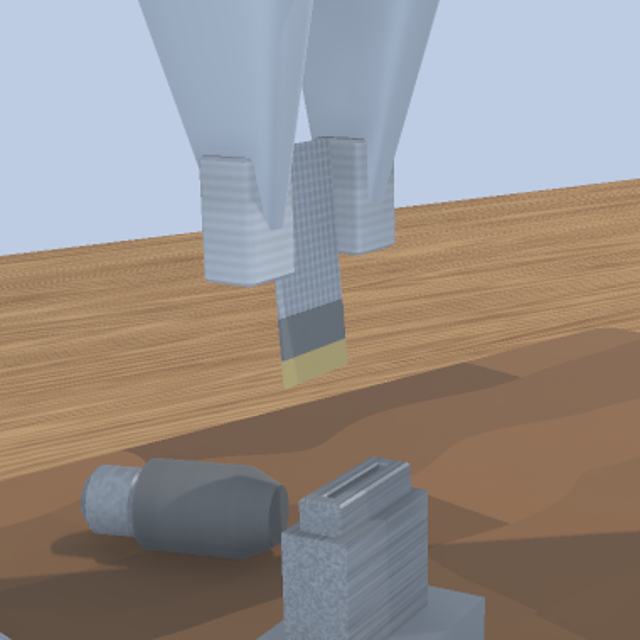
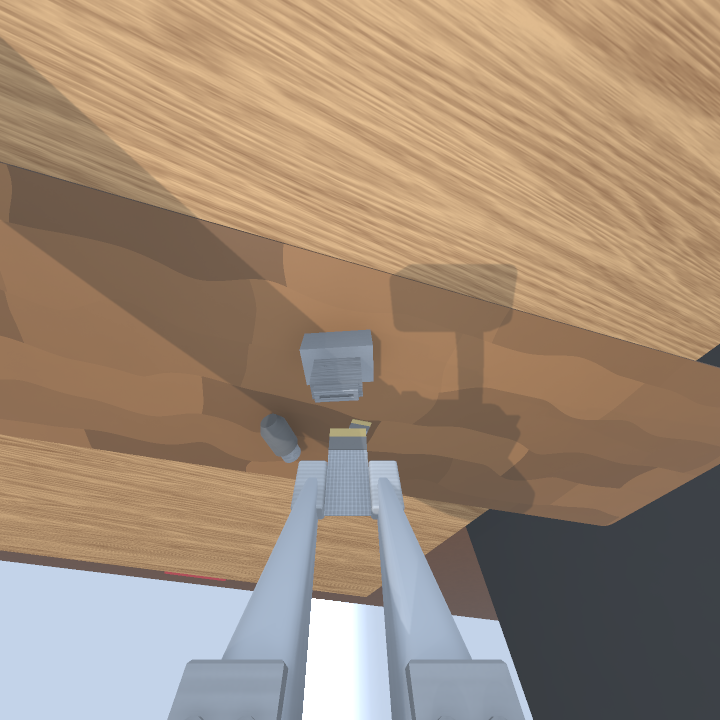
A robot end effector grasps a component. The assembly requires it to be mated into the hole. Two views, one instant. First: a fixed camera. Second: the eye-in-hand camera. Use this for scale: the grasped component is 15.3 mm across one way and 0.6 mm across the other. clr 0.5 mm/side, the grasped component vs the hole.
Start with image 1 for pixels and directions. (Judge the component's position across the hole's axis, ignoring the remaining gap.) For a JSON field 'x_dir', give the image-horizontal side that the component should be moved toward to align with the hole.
right

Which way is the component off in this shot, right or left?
It's off to the left.

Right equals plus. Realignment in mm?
5.6 mm

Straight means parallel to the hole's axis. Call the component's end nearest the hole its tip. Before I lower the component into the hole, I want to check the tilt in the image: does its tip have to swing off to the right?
No

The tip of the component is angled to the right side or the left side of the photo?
It is angled to the right side.

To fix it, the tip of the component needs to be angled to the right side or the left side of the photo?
It needs to be angled to the left side.

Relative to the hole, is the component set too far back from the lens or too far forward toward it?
Too far forward toward the lens, 3.0 mm.

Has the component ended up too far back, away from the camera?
No

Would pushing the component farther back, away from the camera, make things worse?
No

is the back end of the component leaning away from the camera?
yes

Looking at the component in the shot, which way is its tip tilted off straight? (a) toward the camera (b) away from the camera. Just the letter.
a

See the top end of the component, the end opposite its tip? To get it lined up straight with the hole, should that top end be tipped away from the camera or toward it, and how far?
Toward the camera, 2 degrees.
